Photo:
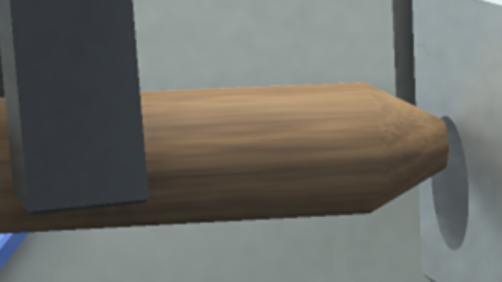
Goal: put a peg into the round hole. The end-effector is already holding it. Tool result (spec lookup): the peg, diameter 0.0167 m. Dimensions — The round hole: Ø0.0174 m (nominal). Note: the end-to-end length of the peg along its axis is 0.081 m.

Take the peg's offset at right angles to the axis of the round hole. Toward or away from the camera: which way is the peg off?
Toward the camera

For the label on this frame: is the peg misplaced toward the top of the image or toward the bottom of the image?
Top

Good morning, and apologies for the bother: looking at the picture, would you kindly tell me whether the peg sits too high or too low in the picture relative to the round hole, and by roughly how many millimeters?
Too high, by 5 mm

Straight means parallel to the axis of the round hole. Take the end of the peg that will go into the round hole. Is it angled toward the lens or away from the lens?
Toward the lens

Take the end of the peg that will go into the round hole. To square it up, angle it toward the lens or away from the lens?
Away from the lens
